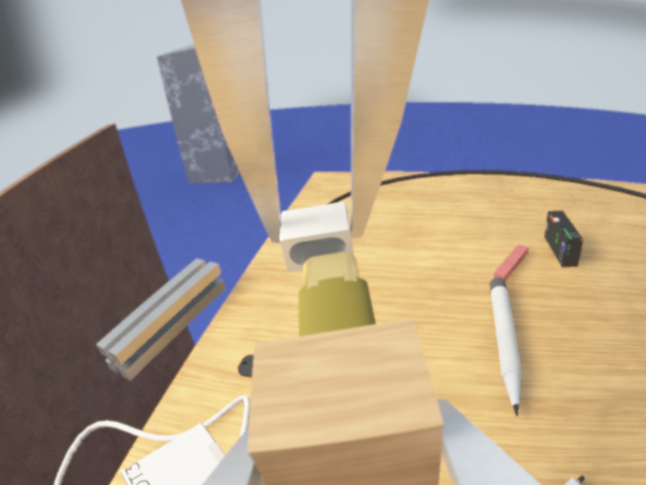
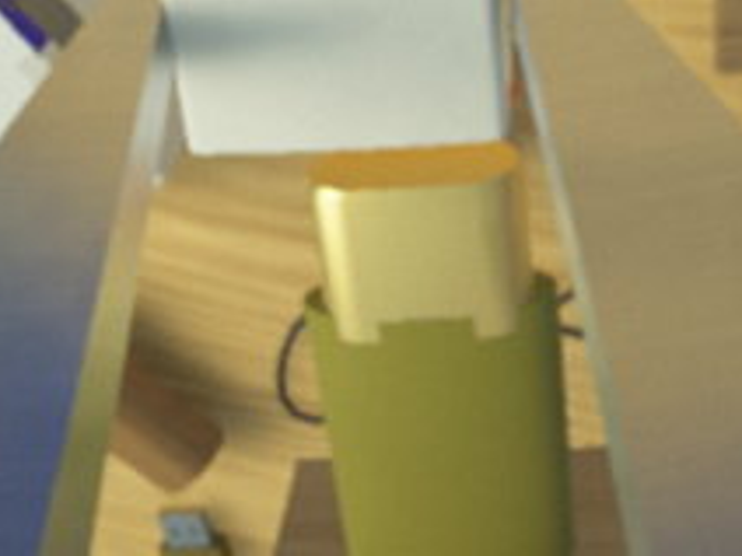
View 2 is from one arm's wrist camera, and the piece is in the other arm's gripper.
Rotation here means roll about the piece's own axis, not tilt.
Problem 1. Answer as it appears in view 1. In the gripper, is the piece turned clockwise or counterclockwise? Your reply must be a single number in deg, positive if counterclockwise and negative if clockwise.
0

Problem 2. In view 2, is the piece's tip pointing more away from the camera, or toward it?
toward

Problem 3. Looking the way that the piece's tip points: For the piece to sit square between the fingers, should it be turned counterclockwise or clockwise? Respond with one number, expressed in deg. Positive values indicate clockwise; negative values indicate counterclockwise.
0

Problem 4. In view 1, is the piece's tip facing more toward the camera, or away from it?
away
